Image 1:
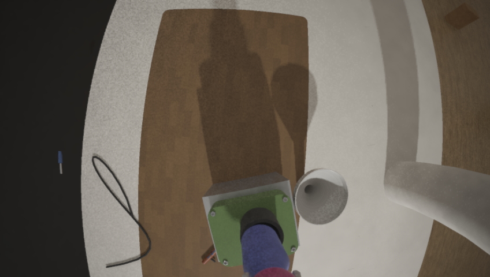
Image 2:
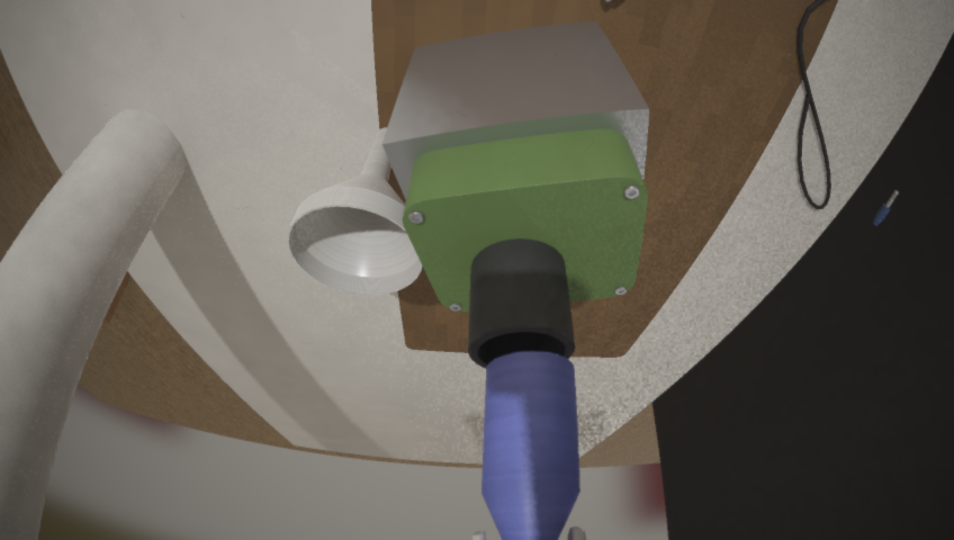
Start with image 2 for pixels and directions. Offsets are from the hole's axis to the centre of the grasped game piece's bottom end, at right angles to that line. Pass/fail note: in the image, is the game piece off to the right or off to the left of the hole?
Off to the right
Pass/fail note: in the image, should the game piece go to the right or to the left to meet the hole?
To the left
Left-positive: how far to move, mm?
2.3 mm
